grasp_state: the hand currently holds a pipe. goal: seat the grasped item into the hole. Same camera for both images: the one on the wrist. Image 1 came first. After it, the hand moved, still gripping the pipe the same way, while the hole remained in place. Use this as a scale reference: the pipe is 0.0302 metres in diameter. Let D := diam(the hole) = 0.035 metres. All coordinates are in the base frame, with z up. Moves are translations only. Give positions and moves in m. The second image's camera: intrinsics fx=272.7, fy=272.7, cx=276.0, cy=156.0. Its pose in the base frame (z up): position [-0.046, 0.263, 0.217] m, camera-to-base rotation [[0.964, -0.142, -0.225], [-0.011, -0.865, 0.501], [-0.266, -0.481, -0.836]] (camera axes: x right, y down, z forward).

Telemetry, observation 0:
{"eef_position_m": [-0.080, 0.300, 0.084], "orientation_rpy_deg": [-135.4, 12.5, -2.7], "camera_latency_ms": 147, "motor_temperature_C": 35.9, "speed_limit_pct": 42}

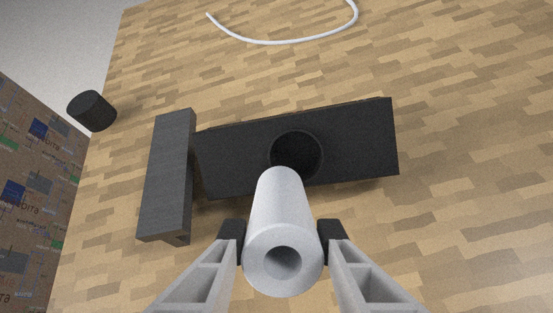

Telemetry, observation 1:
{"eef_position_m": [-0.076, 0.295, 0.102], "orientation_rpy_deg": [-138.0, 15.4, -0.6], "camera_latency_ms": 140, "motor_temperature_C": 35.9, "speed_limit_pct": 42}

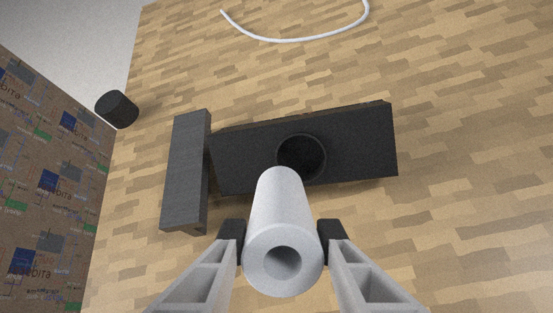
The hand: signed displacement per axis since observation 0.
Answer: [0.004, -0.005, 0.018]
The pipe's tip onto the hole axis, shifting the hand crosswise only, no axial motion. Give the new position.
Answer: [-0.063, 0.303, 0.110]
